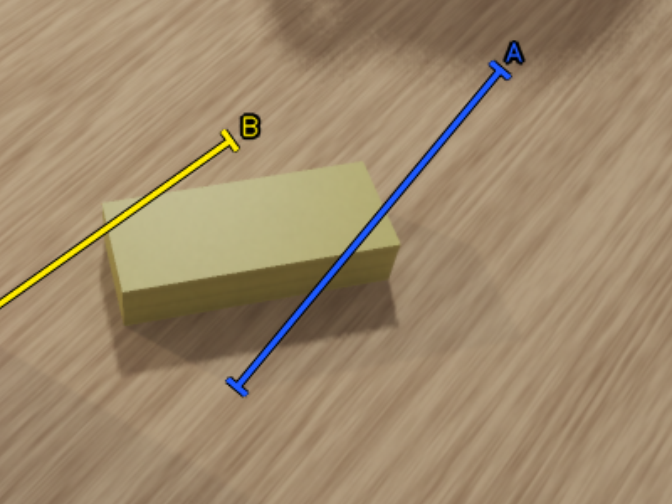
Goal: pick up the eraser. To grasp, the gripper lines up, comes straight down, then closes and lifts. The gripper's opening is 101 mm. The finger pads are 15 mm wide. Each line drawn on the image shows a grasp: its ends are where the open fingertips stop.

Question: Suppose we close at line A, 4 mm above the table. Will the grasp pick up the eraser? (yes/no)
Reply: no
